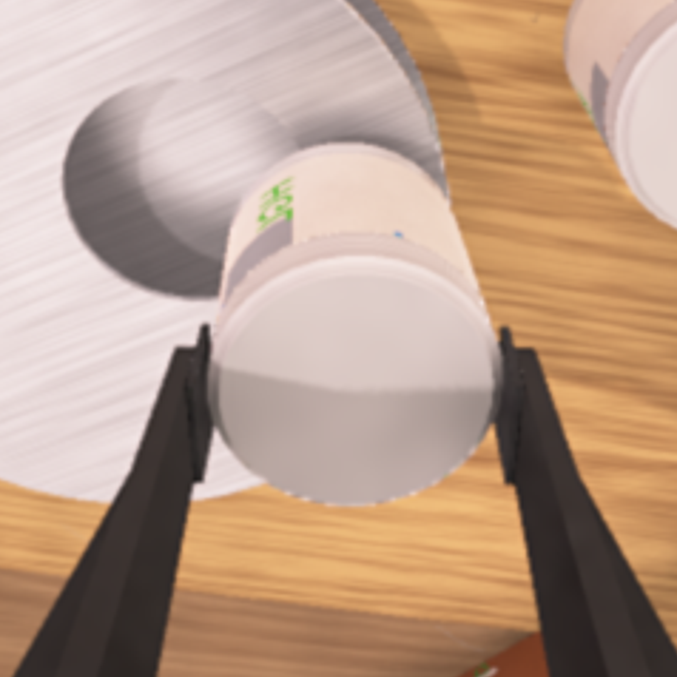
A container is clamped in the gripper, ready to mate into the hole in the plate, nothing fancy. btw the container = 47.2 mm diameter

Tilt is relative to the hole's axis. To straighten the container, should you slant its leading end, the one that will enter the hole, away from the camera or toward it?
toward

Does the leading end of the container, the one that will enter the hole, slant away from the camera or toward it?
away

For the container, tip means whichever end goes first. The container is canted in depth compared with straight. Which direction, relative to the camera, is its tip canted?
Away from the camera

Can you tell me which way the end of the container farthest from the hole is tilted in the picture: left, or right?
Right

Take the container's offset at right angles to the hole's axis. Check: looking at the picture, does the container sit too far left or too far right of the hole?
Too far right

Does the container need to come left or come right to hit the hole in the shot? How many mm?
Left, 34.0 mm

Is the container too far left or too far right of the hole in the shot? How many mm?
Right, 34.0 mm
